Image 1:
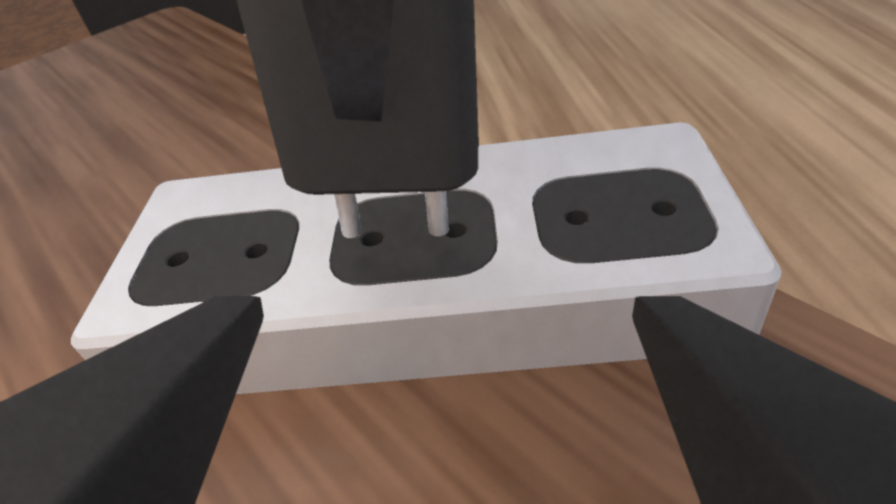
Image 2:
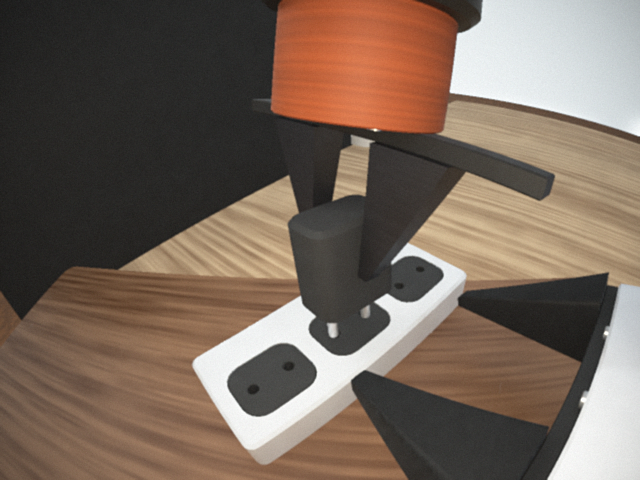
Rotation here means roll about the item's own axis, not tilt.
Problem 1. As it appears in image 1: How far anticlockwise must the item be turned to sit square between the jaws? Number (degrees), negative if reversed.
4
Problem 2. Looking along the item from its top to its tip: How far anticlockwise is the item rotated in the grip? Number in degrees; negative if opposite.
-4
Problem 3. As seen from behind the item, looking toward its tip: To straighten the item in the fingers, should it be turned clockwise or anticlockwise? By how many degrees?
4 degrees anticlockwise
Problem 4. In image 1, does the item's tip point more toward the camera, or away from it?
away
